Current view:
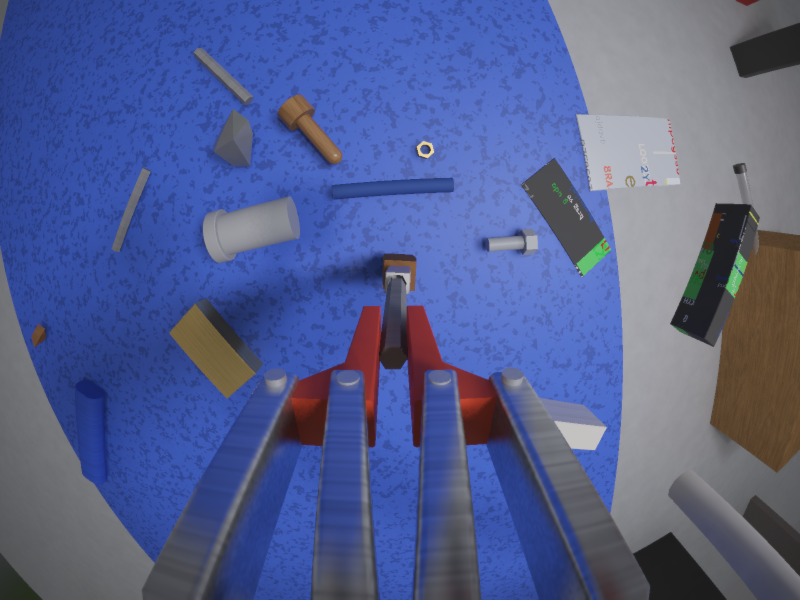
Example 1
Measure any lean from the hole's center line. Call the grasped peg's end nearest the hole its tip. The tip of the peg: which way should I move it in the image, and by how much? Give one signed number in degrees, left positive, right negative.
-2°
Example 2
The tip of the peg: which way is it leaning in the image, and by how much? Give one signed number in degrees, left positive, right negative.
2°
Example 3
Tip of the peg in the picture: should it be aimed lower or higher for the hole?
lower
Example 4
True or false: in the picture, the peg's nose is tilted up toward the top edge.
True
